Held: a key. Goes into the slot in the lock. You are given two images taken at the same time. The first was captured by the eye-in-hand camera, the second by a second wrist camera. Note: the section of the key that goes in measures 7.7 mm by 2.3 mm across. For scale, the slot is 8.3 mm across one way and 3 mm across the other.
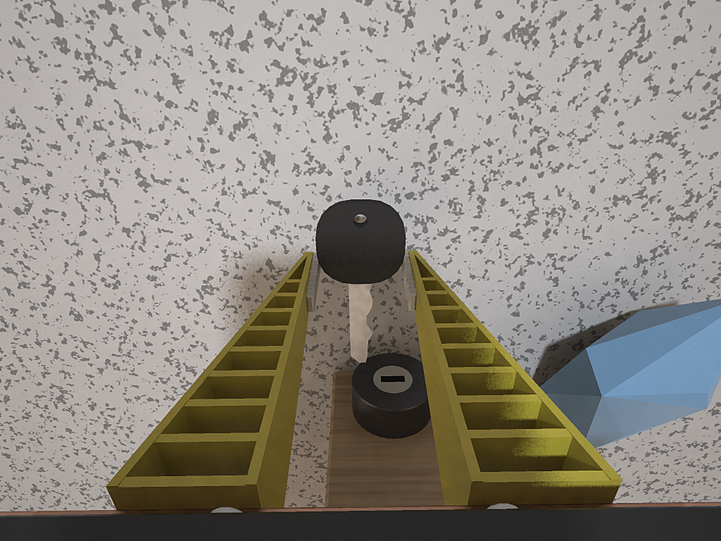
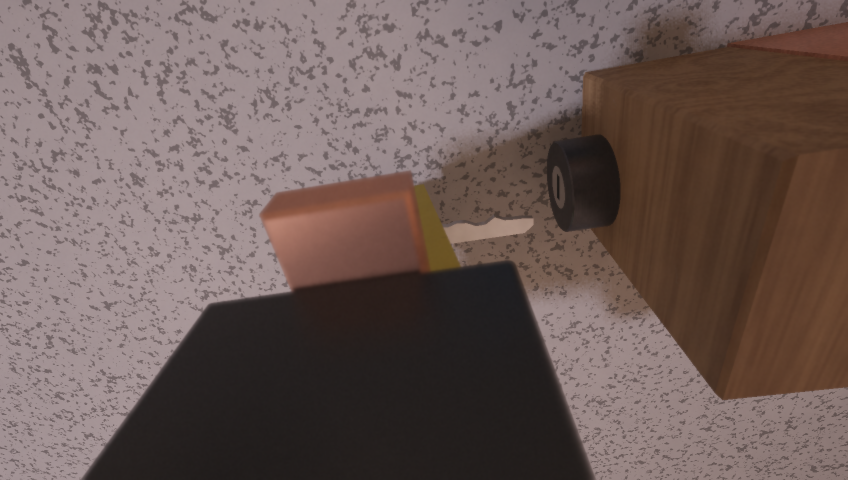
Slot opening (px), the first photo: (392, 379)
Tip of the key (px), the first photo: (362, 360)
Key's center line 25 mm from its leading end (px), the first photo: (361, 298)
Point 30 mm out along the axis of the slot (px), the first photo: (394, 307)
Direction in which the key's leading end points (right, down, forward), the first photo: [0.01, 0.87, 0.49]
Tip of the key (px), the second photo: (532, 220)
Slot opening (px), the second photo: (558, 187)
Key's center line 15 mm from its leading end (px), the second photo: (487, 226)
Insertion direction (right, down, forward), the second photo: [0.99, -0.14, -0.09]
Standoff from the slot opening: 0.0084 m
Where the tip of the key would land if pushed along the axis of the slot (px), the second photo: (558, 216)
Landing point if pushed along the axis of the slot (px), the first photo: (362, 378)
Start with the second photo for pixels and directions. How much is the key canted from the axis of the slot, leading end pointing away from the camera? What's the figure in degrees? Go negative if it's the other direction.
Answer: 0
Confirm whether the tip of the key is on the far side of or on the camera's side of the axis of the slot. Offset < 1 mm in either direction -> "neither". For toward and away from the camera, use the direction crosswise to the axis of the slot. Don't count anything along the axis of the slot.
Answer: Far side
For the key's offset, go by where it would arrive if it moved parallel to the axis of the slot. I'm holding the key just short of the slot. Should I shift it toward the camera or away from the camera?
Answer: I should shift it toward the camera.
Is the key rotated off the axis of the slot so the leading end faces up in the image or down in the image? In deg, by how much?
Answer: 0 degrees
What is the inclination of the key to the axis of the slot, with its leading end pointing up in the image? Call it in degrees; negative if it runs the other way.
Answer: 0
